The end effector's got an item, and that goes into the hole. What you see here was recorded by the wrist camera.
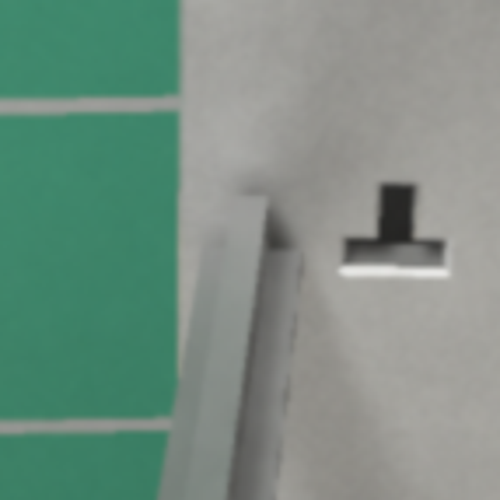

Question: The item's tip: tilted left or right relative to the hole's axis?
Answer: Right
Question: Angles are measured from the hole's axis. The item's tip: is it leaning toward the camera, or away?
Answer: toward
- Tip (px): (252, 231)
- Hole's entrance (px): (396, 229)
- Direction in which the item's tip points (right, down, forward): [0.07, -0.53, 0.85]
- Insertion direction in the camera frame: [0.00, -0.49, 0.87]
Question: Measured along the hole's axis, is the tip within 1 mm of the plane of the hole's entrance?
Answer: Yes
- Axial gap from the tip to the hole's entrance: 1 mm
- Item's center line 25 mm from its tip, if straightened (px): (244, 444)
